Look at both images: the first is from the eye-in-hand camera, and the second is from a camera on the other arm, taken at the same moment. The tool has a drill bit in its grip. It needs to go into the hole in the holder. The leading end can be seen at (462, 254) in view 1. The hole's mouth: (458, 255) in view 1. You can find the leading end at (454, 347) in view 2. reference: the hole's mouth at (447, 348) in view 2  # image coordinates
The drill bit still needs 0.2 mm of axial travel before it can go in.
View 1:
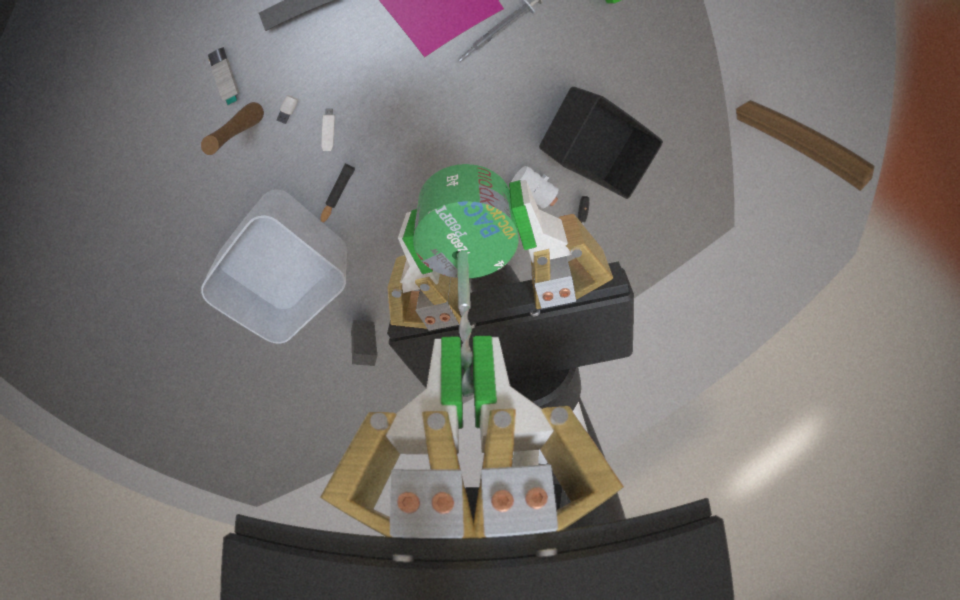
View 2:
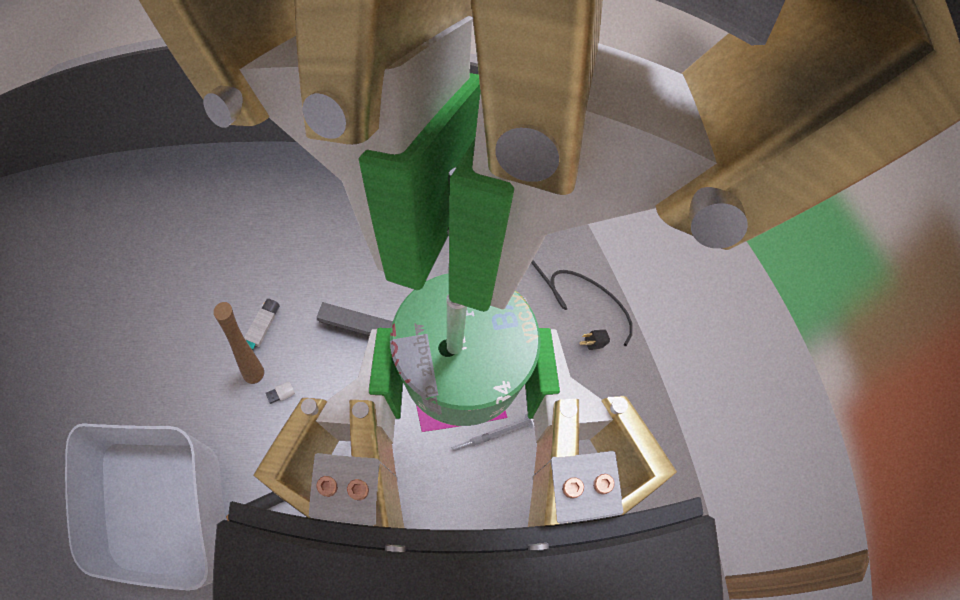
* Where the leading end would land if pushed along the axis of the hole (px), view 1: (462, 253)
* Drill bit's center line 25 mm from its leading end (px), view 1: (464, 304)
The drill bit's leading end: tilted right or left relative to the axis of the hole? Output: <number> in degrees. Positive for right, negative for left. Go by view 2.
-1
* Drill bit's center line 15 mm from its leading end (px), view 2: (455, 323)
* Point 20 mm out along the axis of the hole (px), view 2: (446, 313)
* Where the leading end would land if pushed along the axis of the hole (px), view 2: (454, 347)
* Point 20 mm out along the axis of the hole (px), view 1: (458, 294)
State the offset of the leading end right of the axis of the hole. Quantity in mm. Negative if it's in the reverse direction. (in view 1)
2
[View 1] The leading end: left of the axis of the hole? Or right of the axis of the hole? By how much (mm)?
Right, 2 mm
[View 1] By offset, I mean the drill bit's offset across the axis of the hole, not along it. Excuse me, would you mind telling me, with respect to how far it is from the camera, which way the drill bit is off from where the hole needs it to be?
Too near the camera
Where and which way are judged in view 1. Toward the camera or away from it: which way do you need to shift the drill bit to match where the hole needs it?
Away
